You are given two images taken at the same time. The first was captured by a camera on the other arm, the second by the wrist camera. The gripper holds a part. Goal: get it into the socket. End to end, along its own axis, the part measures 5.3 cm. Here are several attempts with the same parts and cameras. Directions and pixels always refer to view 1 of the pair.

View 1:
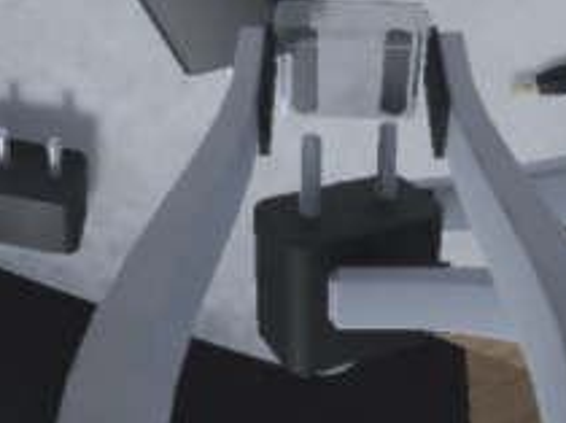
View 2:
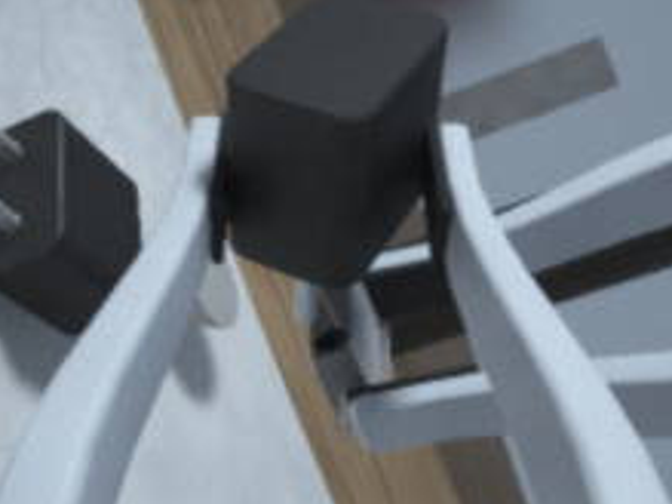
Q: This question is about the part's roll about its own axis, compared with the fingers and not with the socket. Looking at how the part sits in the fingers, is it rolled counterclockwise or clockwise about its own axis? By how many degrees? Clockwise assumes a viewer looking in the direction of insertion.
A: Clockwise, 27°

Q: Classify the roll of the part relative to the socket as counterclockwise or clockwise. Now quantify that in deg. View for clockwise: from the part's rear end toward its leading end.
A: Clockwise, 27°

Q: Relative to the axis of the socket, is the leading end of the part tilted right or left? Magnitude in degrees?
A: Left, 1°
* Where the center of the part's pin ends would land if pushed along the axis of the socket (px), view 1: [351, 110]
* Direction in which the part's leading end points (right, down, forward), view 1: [0.02, -0.95, -0.32]
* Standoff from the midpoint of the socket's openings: 5.4 mm

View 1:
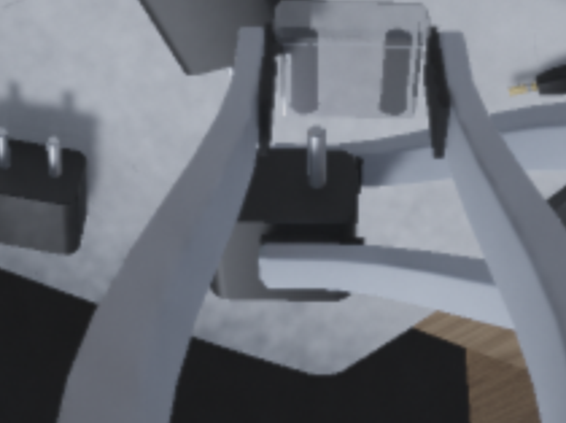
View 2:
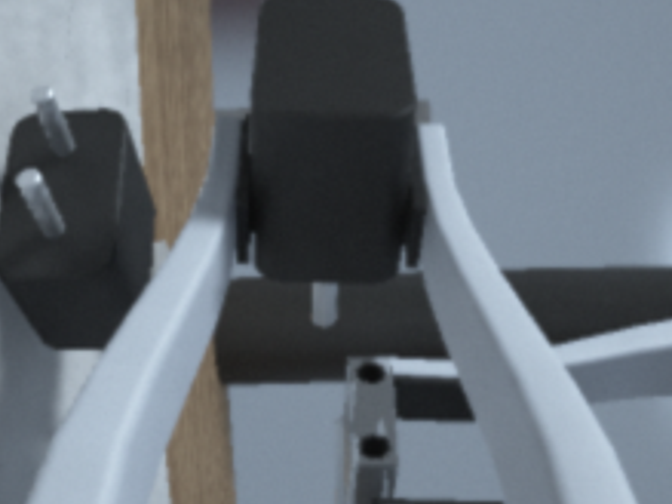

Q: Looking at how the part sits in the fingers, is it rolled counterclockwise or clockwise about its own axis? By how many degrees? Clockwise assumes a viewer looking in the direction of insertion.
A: 0°

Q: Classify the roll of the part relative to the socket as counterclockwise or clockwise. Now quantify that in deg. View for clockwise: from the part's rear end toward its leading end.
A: 0°

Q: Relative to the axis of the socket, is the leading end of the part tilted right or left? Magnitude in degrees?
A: 0°
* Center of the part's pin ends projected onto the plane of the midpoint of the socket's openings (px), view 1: [274, 73]
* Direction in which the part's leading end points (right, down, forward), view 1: [0.02, -0.75, -0.66]
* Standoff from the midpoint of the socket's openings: 17.3 mm

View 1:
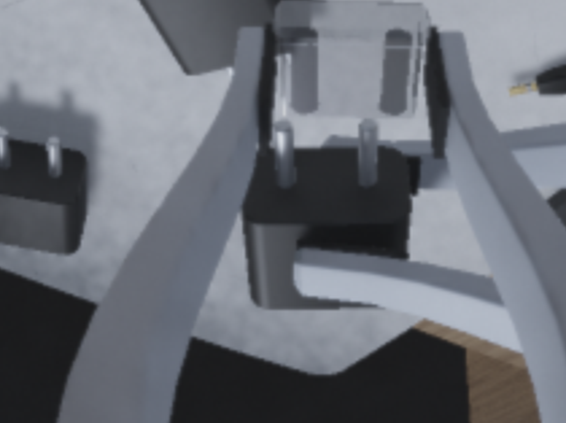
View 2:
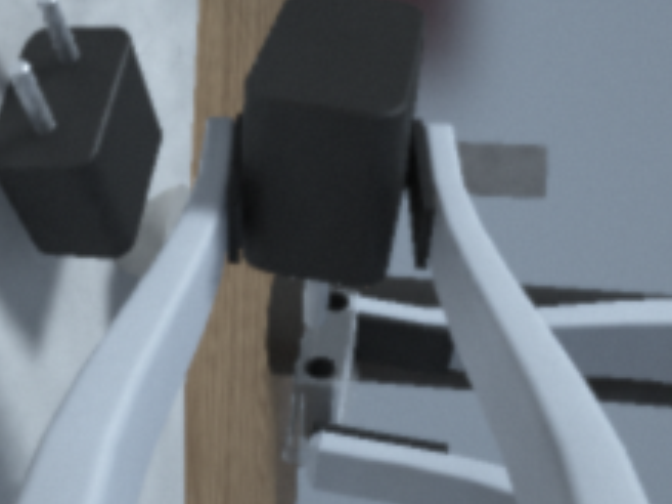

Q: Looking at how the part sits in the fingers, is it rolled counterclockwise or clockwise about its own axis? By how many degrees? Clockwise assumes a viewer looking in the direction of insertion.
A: Clockwise, 11°

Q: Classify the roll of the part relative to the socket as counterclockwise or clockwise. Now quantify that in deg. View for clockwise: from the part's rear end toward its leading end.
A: Clockwise, 1°

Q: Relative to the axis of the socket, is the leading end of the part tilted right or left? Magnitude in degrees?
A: Left, 1°
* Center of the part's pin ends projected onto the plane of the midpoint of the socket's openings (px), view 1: [326, 98]
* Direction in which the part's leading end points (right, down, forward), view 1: [0.01, -0.77, -0.64]
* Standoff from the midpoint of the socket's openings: 7.4 mm

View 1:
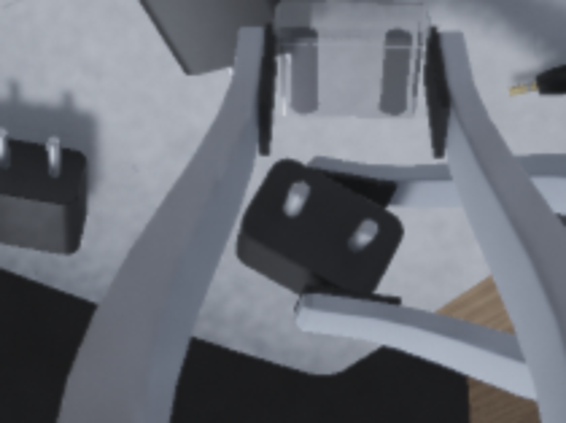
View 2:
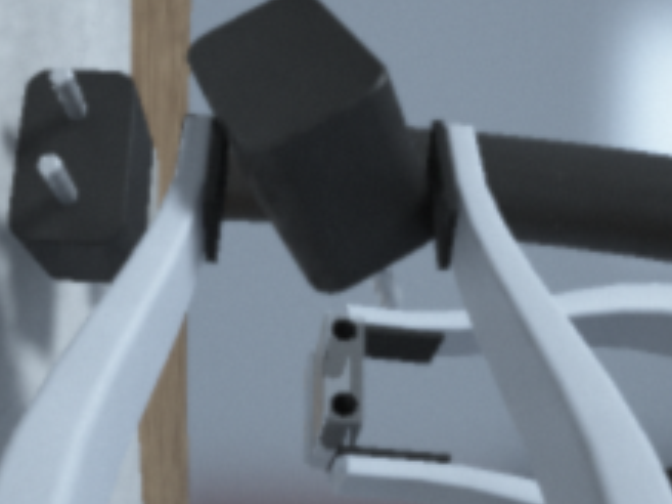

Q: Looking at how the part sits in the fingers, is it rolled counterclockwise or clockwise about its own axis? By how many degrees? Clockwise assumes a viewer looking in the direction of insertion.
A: Counterclockwise, 24°

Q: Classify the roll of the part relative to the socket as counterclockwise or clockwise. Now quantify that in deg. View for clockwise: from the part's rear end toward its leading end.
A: Counterclockwise, 25°

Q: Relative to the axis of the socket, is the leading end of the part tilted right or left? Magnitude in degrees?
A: Right, 9°
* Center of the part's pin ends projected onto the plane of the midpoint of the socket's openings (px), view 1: [338, 104]
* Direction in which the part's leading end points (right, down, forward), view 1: [0.16, -0.38, -0.91]
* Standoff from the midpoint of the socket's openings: 33.6 mm
